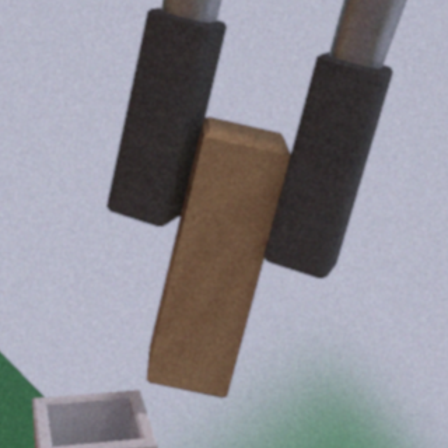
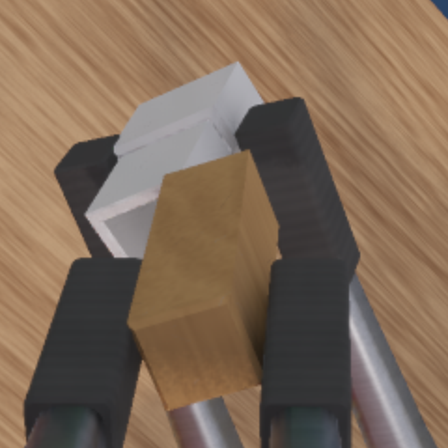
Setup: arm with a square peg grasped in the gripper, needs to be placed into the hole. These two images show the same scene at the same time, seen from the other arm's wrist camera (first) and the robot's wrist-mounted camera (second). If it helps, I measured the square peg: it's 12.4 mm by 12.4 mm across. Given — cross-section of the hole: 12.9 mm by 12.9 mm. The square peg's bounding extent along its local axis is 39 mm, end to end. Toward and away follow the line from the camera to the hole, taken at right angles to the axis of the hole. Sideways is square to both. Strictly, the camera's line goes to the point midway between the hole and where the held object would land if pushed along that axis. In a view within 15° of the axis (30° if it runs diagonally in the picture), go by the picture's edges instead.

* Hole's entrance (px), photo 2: (160, 242)
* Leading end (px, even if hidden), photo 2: (222, 198)
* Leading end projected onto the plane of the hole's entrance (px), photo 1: (185, 396)
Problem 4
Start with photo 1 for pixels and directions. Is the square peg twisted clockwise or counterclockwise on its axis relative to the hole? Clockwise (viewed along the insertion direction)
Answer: Clockwise
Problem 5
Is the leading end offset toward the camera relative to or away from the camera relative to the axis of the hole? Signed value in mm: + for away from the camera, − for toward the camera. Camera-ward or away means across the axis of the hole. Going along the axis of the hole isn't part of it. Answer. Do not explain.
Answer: 7
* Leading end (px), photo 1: (185, 375)
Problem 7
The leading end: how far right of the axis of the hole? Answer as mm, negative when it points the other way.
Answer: 14
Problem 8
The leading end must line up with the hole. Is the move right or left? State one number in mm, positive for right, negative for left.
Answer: -14
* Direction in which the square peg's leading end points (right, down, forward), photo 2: [0.00, -0.38, 0.93]
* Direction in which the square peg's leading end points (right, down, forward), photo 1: [-0.22, 0.92, 0.33]
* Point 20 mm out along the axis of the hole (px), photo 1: (88, 296)
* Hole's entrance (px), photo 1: (92, 419)
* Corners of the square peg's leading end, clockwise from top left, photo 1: (152, 353), (219, 367), (221, 398), (149, 383)
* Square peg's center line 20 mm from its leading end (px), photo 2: (210, 271)
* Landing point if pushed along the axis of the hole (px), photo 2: (229, 184)
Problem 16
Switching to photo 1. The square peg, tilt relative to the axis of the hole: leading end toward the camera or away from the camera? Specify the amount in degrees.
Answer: 2° toward
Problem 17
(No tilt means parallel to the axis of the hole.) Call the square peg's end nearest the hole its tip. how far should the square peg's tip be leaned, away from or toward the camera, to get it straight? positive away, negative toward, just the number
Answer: +2°
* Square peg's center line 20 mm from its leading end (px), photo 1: (216, 255)
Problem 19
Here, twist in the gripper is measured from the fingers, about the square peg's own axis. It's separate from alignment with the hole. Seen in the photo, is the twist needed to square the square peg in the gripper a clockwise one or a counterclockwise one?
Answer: It's a clockwise twist.
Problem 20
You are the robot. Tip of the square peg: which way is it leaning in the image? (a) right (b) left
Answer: b
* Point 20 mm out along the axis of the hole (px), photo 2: (116, 327)
